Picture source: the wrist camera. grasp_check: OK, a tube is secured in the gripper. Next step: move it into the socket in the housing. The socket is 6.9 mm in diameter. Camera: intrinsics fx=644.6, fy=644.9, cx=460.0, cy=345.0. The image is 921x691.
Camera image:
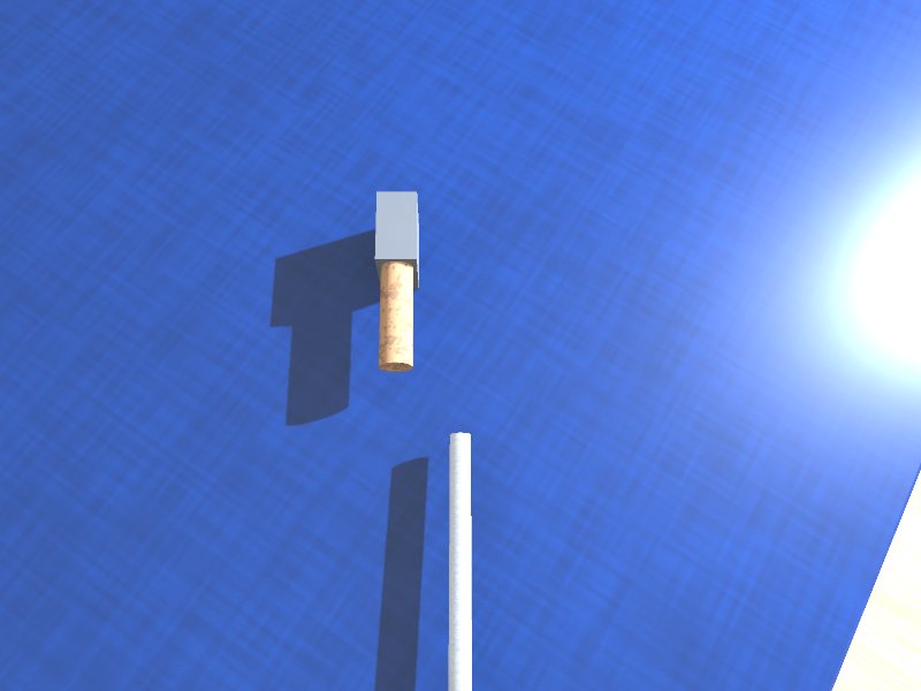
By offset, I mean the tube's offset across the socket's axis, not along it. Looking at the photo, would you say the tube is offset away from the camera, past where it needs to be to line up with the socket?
Yes

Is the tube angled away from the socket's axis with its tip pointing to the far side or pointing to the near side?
far side

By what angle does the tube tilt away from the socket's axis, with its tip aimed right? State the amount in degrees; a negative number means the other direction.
1
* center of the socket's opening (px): (395, 367)
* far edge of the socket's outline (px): (396, 370)
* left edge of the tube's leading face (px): (449, 434)
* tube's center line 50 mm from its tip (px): (460, 605)
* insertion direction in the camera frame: [-0.02, -0.95, 0.32]
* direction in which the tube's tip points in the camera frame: [0.00, -0.94, 0.35]

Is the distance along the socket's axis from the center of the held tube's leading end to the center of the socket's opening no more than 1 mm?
no
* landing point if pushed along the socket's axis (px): (459, 372)
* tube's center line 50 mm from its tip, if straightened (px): (463, 605)
